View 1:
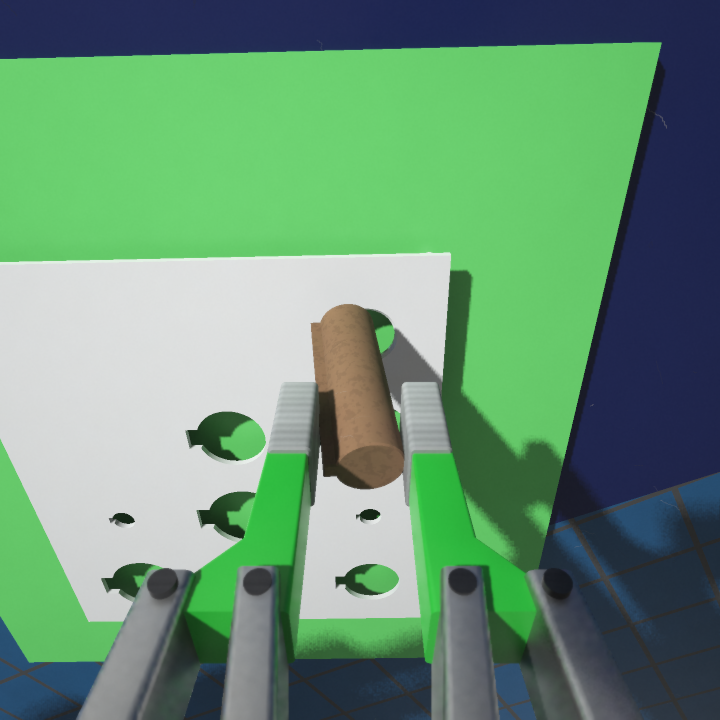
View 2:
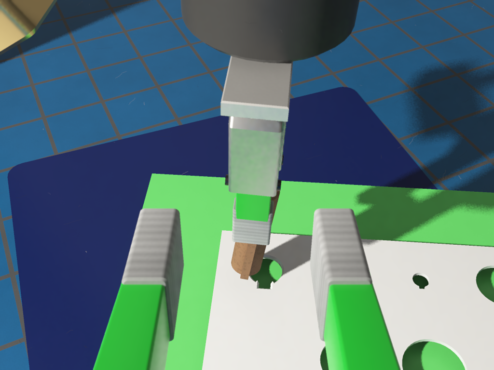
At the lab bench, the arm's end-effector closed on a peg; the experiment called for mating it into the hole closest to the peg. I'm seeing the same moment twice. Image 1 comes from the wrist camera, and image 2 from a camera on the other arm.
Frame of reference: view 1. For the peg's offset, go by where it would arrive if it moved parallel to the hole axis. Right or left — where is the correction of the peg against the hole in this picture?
Right

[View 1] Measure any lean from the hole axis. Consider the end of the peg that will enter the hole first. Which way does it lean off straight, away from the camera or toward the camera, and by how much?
Toward the camera, 8°

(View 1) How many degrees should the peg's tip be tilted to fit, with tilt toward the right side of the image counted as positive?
7°

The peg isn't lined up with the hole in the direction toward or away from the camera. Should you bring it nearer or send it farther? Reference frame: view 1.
Farther

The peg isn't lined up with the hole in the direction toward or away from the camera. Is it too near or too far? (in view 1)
Too near

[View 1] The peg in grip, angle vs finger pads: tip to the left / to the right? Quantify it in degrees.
7° left

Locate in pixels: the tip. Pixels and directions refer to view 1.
(346,325)

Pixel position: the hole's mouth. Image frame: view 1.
(366,336)

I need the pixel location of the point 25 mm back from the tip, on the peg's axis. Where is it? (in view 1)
(355,377)

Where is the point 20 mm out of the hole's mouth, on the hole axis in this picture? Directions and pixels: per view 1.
(367,366)

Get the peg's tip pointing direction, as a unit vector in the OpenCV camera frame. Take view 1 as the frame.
[-0.12, -0.64, 0.76]

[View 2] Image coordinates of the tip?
(245,264)

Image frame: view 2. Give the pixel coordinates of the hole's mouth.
(265,269)

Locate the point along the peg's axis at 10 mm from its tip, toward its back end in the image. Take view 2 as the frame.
(248,252)

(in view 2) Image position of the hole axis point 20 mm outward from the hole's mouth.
(266,249)

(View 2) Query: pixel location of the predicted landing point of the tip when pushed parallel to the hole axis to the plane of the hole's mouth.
(246,277)

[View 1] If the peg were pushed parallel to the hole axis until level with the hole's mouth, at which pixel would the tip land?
(347,307)

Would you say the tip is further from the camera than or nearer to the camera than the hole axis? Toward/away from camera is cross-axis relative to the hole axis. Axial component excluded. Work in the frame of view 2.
nearer
